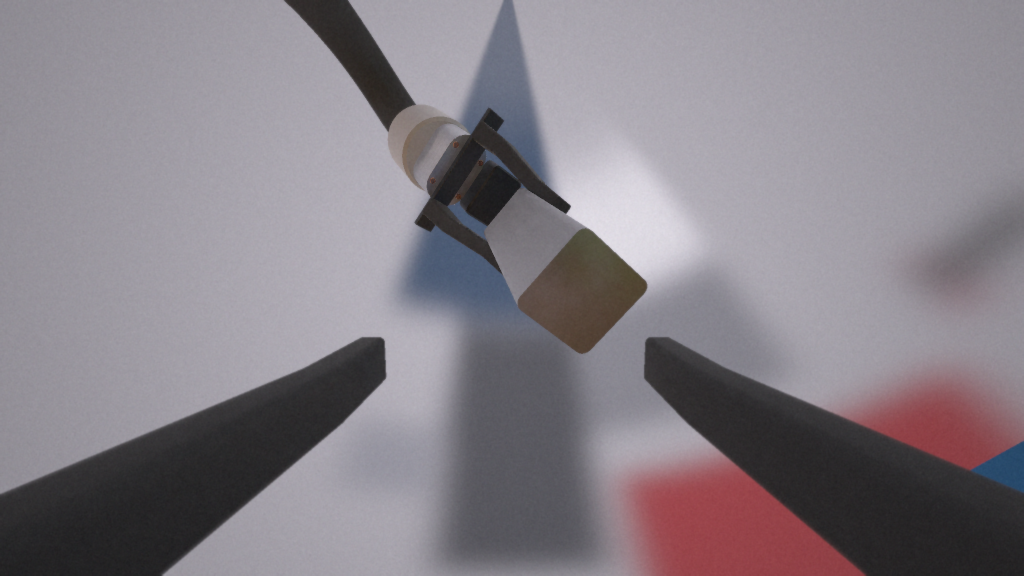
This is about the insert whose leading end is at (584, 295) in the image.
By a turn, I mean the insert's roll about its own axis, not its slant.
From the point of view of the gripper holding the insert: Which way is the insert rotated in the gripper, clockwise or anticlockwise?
anticlockwise
